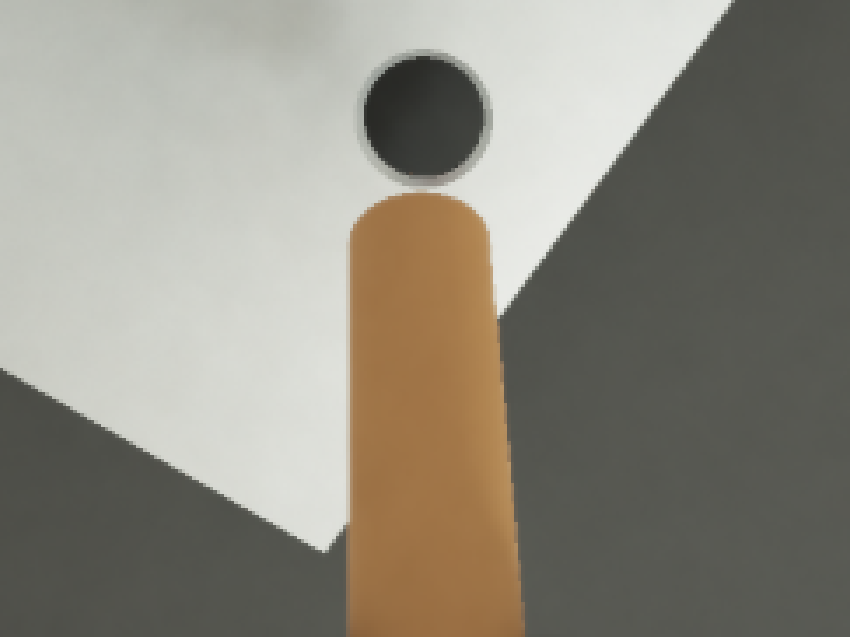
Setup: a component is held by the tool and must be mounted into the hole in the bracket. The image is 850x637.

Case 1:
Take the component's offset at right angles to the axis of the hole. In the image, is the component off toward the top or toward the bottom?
Bottom

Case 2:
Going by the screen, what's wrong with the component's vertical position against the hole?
It's low

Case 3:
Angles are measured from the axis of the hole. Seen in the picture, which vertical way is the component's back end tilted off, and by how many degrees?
Down, 27.3°

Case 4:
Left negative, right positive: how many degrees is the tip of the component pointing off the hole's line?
-2.2°
